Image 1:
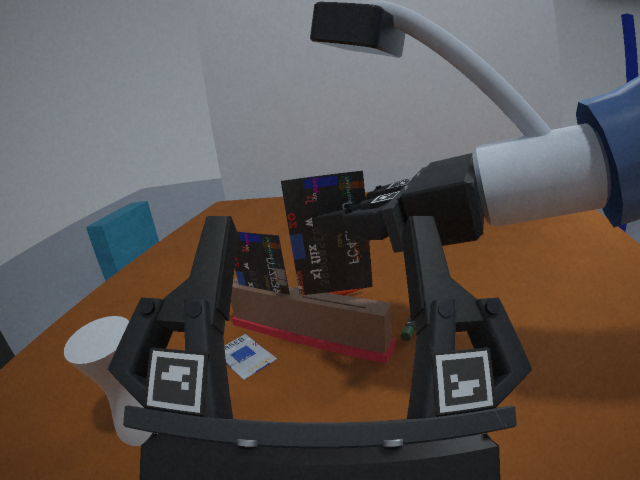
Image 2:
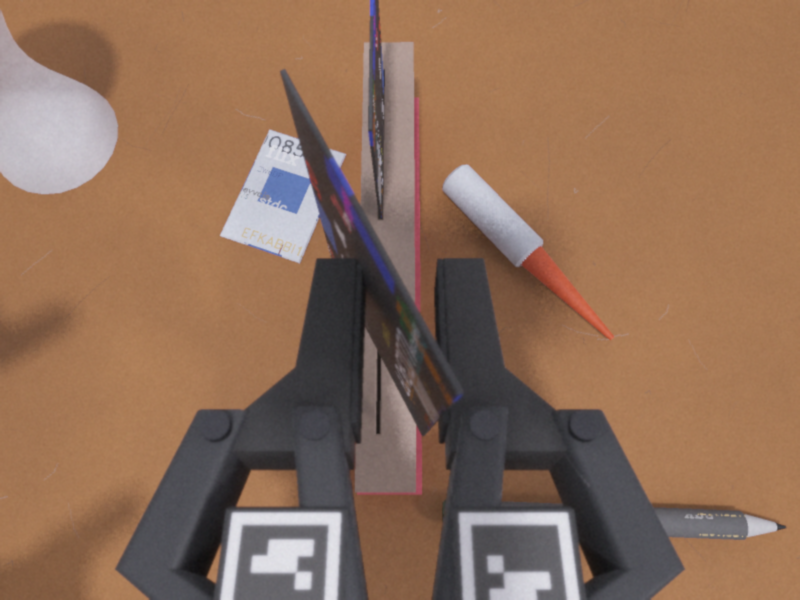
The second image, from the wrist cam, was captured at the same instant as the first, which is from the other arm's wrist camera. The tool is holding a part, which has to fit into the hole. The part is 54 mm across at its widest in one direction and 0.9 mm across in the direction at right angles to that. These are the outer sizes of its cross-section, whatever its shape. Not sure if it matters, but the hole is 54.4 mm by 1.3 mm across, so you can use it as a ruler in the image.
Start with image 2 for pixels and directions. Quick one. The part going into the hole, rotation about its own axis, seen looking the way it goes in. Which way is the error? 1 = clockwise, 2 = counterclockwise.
2
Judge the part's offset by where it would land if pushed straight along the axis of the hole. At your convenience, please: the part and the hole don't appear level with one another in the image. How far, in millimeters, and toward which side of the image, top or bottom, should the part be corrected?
Toward the top, 4.2 mm
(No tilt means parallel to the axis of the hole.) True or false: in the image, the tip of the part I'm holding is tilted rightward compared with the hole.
False
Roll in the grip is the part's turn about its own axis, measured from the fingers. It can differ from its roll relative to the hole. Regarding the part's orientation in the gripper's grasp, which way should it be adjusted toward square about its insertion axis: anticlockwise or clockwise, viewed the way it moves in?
Clockwise
